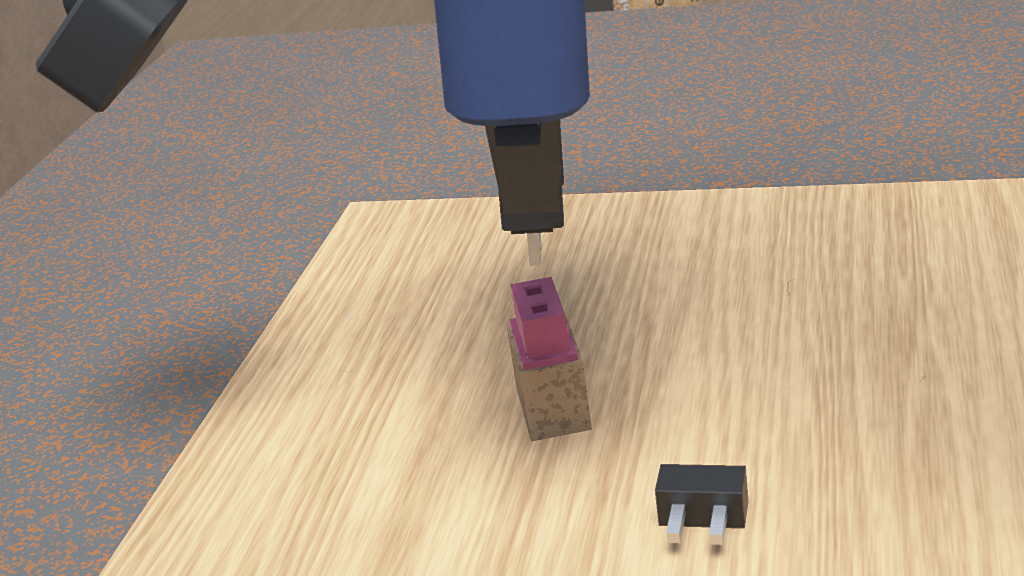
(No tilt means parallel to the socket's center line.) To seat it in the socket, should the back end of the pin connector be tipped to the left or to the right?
left
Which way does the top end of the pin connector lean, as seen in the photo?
Right
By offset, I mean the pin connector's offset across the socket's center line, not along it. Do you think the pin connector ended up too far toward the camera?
No
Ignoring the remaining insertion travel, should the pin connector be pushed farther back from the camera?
No.
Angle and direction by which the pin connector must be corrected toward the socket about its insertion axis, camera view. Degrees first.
10° counterclockwise
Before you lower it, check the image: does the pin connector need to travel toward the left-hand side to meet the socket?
Yes
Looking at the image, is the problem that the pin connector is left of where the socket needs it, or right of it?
It's right of it.
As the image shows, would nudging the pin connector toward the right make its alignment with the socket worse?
Yes
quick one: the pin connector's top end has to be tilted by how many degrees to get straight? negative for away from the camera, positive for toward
+3°
